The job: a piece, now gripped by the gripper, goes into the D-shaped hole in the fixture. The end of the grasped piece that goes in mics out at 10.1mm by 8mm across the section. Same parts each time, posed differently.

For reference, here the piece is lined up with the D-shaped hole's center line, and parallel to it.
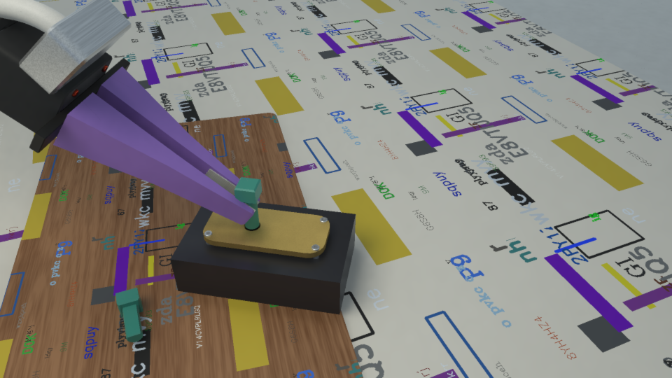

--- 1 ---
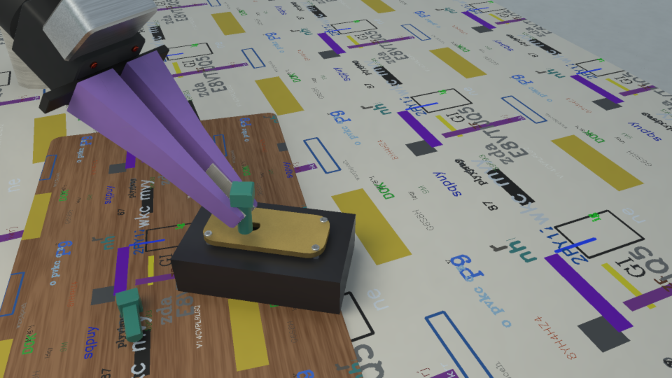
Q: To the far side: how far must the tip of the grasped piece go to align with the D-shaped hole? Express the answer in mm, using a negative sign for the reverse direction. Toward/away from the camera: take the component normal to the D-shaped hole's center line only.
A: 12.0
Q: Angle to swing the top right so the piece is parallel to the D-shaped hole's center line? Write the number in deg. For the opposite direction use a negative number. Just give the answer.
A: -2
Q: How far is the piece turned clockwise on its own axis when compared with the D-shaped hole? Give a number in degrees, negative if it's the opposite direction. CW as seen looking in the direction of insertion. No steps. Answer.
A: -11

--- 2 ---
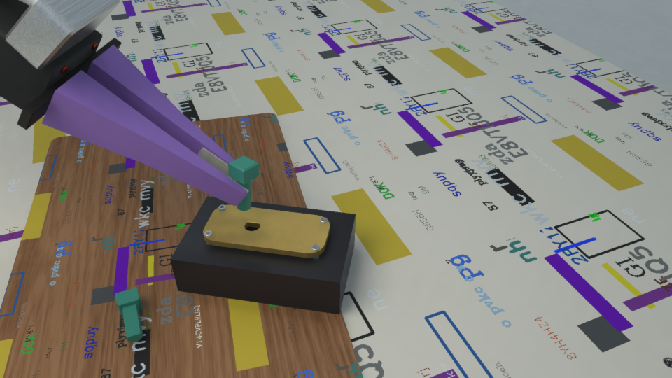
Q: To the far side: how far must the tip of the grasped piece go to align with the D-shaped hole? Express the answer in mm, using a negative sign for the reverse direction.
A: -4.0
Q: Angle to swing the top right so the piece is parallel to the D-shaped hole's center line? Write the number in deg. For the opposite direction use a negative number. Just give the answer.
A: -5
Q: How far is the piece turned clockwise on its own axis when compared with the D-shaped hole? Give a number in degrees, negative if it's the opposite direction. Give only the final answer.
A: 27
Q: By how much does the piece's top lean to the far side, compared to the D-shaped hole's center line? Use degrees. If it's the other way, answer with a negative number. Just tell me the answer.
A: 2

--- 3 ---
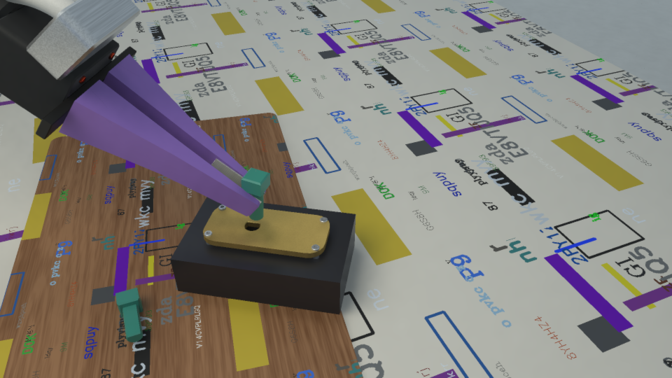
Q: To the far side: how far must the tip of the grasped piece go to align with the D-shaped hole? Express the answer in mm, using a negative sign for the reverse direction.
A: -1.7
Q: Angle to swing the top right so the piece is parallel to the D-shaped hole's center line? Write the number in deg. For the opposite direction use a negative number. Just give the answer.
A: -4
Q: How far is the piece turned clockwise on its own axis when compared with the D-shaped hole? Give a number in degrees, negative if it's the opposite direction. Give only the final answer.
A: 10
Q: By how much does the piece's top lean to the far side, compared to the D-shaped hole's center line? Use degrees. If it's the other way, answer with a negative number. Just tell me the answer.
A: -3

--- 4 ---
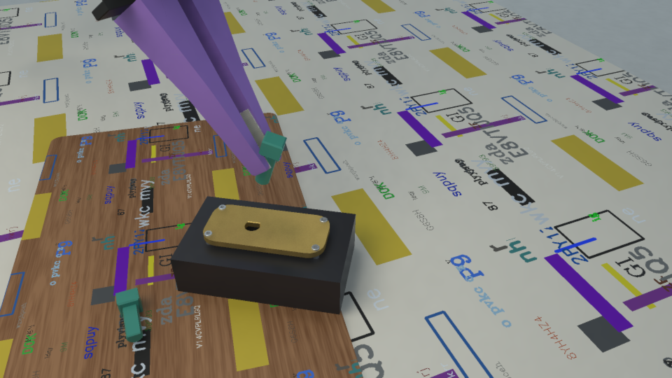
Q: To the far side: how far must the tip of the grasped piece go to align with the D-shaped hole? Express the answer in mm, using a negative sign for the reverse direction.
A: -12.3
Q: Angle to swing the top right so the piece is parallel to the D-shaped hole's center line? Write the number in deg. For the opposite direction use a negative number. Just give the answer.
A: -17
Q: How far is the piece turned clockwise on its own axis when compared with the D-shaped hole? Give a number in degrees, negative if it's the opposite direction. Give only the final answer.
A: -3
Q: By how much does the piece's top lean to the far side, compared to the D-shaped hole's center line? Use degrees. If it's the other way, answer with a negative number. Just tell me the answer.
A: -6

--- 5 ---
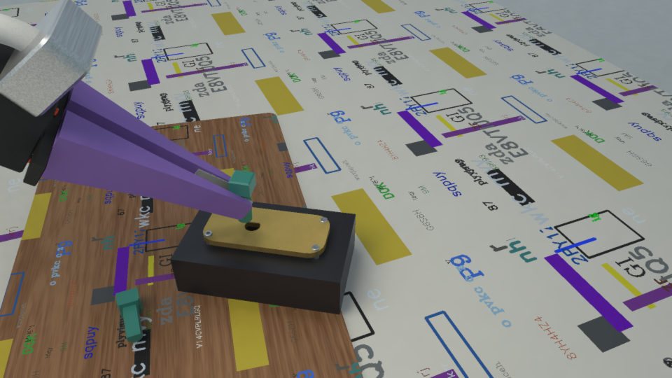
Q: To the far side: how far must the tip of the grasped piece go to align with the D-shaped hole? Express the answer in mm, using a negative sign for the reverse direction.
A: 1.0
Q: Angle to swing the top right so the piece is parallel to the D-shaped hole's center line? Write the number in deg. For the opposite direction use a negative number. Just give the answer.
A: -2
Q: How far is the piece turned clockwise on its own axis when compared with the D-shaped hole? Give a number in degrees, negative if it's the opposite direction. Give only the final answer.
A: -1
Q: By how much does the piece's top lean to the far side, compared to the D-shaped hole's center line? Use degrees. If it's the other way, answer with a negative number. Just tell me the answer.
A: -1
